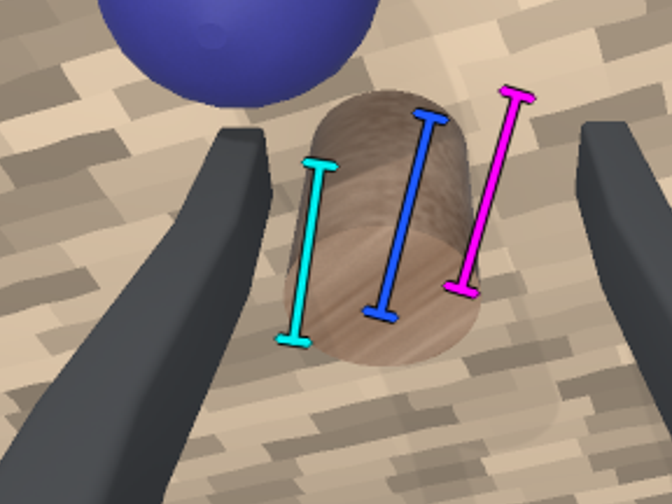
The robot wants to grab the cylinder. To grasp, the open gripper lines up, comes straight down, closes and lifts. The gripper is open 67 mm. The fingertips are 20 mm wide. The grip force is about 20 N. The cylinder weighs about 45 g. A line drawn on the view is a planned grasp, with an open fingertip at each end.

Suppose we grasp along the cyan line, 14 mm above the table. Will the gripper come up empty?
Yes
